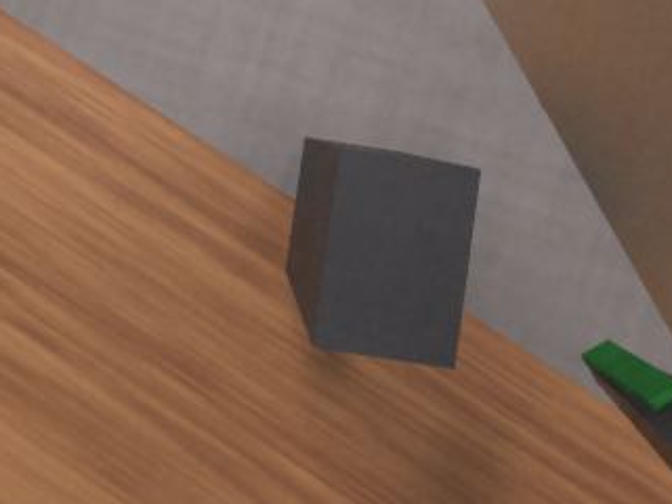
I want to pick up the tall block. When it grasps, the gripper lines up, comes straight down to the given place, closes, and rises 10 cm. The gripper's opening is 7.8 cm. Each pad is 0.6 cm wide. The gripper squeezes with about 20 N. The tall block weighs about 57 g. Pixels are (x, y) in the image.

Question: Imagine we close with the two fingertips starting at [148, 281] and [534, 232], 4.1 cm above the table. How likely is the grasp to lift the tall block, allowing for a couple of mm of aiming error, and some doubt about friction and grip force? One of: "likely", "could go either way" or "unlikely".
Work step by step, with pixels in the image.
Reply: Way in: clear.
The fingers overlap it by 4.5 cm from their tips.
Width at the pads: 2.4 cm
Once gripped, the pads press on it about 10° from head-on.
Weight: about 57 g
Center of mass: [364, 229], 0.5 cm horizontally from the middle of where it's gripped
The pads can hold that.
Answer: likely
